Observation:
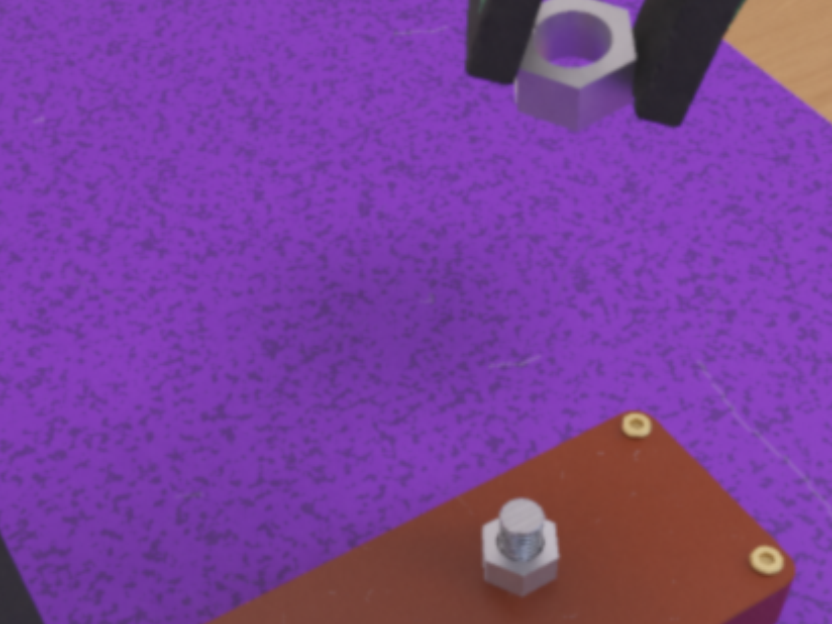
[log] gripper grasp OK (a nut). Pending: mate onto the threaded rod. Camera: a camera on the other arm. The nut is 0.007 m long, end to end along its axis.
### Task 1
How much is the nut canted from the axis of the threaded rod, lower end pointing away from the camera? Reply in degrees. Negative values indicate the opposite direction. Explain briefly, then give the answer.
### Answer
If it were straight, the nut would be seen about 56° from end-on
It's seen about 46° from end-on
Its back end leans 56 - 46 = 10° toward the camera, so its lower end points away from the camera
=> +10
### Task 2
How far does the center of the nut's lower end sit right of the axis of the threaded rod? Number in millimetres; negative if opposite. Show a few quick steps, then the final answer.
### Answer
Lower end at [571, 85], threaded rod at [521, 515]
Gap along the axis ≈ 89.8 mm
Pushed straight on, it lands at [535, 545]
Its miss has a component of 15.8 px right
Scale that way ≈ 5.83 px/mm
Offset = 15.8 / 5.83 = 2.7 mm
=> +2.7
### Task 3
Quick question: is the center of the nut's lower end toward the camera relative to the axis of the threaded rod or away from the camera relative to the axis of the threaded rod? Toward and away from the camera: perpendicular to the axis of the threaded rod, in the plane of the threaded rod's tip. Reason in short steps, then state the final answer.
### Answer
Lower end at [571, 85], threaded rod at [521, 515]
Gap along the axis ≈ 89.8 mm
Pushed straight on, it lands at [535, 545]
Its miss has a component of 28.7 px toward the camera
Scale that way ≈ 4.7 px/mm
Offset = 28.7 / 4.7 = 6.1 mm
=> Toward
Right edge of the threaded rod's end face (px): [543, 517]
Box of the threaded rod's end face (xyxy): [499, 498, 543, 533]
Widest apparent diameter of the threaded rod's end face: 44 px
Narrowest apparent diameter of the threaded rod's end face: 35 px
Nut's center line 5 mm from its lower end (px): [572, 51]
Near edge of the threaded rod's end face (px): [520, 533]
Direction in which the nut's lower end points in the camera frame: [0.04, 0.47, 0.88]
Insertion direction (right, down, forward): [-0.01, 0.63, 0.78]
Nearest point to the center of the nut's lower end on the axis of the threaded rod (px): [549, 53]
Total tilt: 11°
